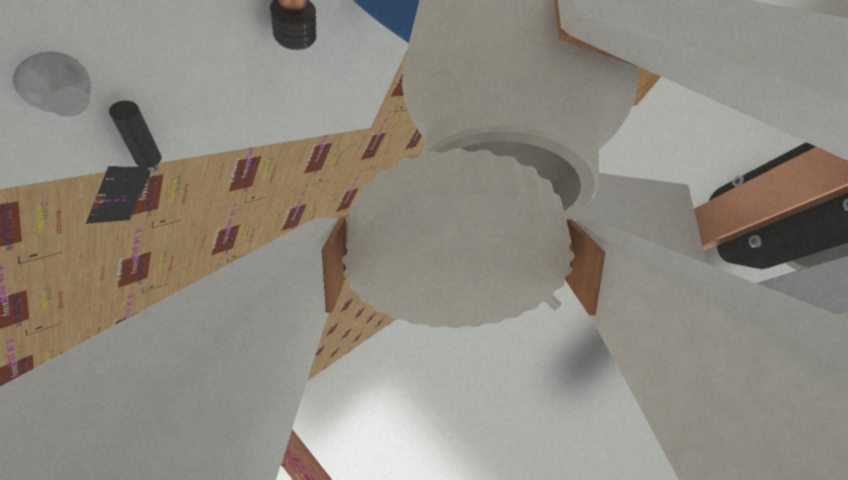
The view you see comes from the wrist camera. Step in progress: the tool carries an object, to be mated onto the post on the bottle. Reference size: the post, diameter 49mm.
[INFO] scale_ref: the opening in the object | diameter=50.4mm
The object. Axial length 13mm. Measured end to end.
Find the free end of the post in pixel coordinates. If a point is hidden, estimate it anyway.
[504, 188]
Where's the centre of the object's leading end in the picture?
[454, 231]
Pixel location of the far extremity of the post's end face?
[496, 228]
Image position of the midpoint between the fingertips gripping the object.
[455, 244]
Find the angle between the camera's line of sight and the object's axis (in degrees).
50
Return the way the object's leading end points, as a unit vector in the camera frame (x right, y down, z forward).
[0.01, -0.78, 0.63]
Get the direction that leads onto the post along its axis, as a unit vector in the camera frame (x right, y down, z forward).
[0.16, -0.89, 0.44]
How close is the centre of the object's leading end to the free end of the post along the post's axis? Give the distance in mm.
16 mm
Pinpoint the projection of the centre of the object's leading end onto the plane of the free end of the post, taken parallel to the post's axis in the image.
[462, 180]
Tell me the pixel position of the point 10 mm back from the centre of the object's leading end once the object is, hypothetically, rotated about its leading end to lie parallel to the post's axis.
[449, 266]
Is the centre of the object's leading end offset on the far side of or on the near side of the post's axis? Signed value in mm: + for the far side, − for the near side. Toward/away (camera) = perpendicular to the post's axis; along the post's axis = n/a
-2
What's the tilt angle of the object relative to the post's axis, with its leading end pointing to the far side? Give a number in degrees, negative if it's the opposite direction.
12
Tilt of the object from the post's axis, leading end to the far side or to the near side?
Far side
